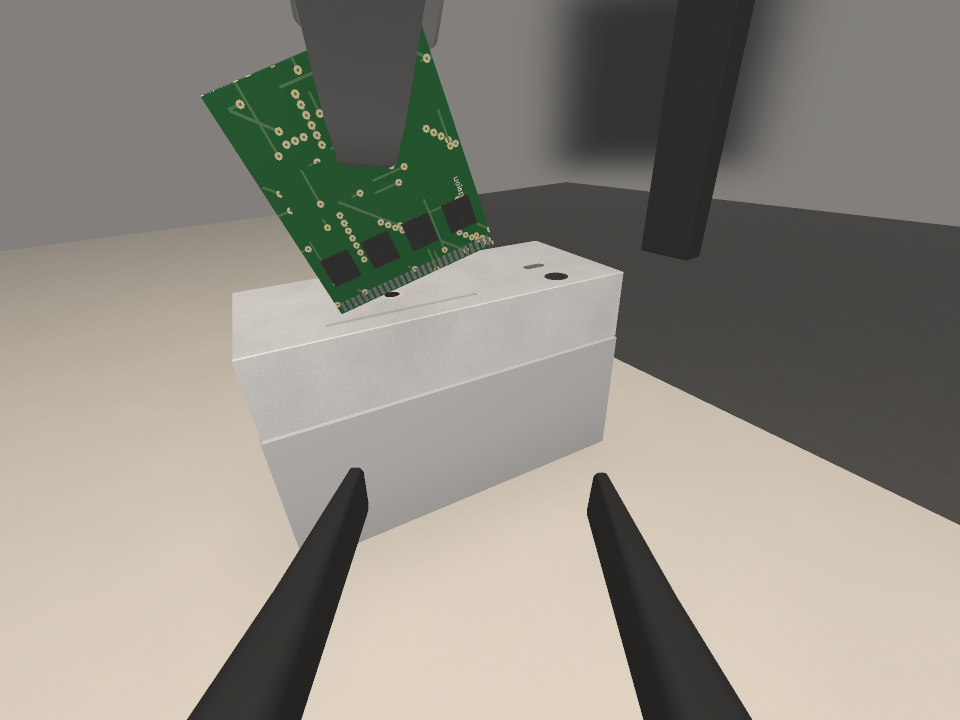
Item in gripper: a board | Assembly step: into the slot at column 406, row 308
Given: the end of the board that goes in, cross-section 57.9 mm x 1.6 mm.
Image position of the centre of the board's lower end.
(418, 278)
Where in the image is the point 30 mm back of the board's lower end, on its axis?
(378, 194)
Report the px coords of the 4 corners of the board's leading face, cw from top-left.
(344, 311), (490, 243), (491, 245), (344, 313)
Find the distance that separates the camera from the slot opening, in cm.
16.2 cm
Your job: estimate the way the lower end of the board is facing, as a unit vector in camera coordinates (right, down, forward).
[0.32, 0.73, 0.61]
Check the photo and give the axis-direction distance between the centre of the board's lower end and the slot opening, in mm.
13.2 mm
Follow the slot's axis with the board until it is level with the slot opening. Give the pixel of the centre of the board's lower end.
(422, 313)
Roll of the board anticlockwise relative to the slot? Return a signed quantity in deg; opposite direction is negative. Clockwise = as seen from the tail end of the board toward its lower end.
-11.1
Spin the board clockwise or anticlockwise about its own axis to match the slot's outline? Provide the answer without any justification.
Anticlockwise
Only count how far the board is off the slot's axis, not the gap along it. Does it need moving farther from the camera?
Yes.
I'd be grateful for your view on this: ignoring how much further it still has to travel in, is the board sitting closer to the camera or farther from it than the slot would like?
closer
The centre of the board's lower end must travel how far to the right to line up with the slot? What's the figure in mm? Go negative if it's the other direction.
-5.6
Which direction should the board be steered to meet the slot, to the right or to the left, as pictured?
It should be steered to the left.
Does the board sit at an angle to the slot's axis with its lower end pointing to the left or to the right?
Right
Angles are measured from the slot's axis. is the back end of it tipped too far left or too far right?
left
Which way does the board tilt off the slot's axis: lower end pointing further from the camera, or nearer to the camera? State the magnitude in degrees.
Further, 7.4 deg
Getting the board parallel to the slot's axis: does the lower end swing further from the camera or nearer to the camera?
Nearer
